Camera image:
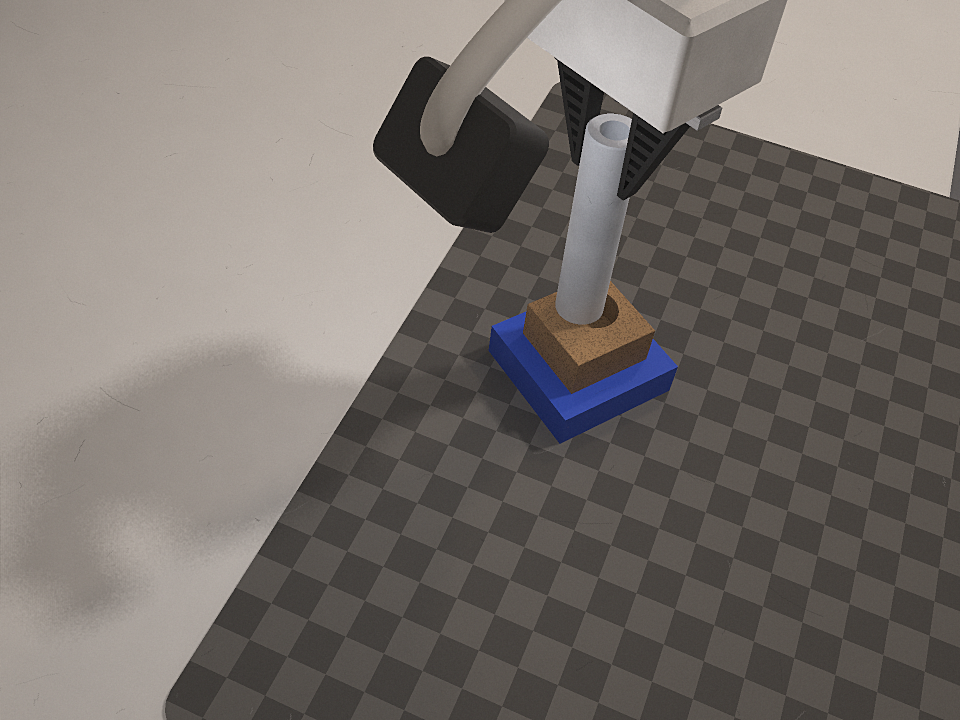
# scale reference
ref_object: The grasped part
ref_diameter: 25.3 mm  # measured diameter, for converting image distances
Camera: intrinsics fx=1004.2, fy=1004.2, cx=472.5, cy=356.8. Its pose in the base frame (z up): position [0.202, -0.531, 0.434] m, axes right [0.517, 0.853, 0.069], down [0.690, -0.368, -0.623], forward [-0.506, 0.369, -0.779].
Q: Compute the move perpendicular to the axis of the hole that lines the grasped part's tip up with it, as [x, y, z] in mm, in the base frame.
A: [3.8, 6.4, 0.0]
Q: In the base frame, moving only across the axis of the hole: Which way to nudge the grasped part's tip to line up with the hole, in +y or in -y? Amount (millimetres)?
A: +y, 6.4 mm
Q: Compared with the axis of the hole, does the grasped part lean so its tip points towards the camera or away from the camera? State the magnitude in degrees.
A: towards, 0.8 degrees
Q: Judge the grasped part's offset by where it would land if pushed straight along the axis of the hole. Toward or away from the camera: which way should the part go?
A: Away from the camera
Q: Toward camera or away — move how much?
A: 1.9 mm away from the camera.
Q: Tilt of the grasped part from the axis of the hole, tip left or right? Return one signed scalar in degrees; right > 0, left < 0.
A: 0.9
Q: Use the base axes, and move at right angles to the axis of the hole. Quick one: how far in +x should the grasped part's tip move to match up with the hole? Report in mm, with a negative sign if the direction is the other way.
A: 3.8
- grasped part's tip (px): [579, 306]
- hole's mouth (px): [593, 308]
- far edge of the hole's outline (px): [597, 290]
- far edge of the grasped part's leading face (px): [583, 289]
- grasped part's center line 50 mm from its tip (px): [593, 236]
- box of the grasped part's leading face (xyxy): [555, 288, 603, 324]
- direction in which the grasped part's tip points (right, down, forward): [-0.06, 0.64, 0.77]
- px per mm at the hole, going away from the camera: 1.4
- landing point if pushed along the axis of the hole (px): [578, 307]
